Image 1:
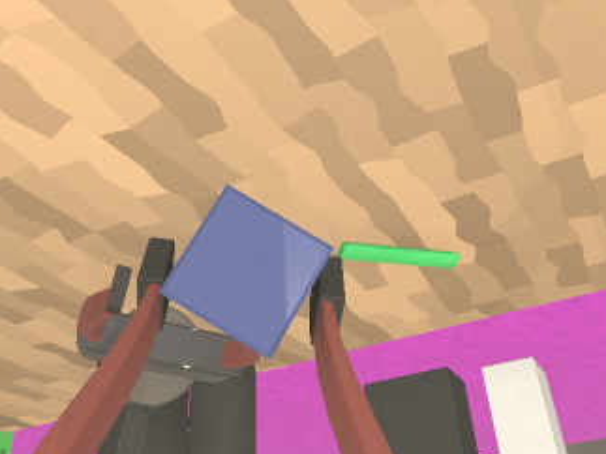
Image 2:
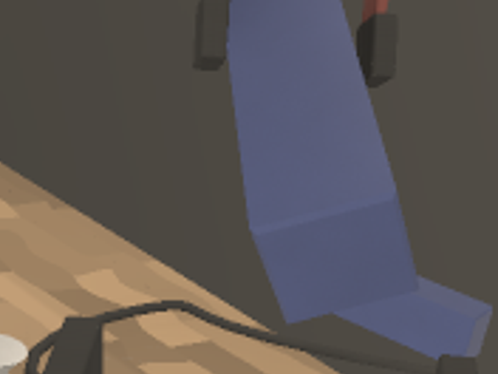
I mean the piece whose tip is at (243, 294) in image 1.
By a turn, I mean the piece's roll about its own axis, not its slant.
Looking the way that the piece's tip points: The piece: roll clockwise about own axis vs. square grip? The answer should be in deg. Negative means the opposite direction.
25
